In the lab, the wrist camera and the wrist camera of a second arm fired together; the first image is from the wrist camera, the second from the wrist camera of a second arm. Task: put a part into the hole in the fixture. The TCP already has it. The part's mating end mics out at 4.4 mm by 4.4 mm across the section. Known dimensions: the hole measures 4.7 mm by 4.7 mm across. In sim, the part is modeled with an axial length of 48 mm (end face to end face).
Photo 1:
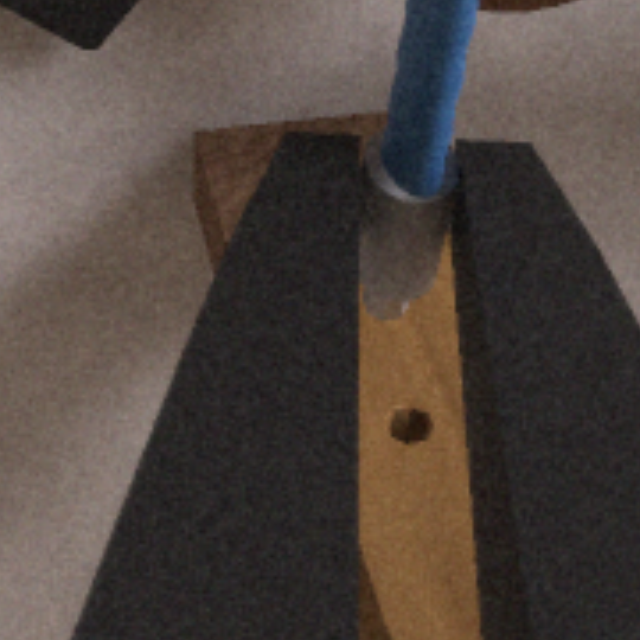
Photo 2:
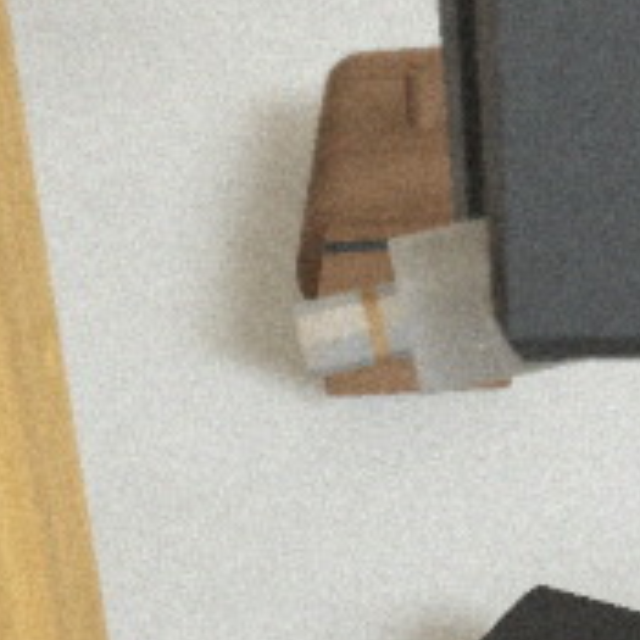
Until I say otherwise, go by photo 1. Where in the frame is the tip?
(384, 304)
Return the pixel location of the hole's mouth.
(408, 423)
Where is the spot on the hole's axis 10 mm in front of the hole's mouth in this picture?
(418, 356)
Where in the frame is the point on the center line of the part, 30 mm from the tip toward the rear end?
(426, 83)
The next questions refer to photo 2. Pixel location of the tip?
(301, 341)
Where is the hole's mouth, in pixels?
(49, 354)
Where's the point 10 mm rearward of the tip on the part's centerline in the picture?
(459, 306)
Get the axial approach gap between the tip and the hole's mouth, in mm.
15 mm
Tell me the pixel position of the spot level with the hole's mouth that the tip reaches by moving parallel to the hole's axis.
(57, 371)
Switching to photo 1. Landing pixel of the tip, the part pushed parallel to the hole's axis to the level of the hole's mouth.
(372, 407)
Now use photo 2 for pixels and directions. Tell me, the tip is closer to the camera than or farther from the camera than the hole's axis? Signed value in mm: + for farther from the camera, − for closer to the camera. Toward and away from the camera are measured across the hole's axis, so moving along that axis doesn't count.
4
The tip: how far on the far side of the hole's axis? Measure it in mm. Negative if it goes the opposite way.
4
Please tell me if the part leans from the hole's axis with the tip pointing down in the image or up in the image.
down
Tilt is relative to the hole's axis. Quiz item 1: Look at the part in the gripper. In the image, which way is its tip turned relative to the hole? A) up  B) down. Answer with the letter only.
B
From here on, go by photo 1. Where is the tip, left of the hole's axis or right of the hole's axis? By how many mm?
left, 4 mm
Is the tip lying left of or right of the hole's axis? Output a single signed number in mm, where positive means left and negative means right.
4
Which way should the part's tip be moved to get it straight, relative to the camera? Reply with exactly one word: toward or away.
toward
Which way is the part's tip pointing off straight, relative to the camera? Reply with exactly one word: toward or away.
away
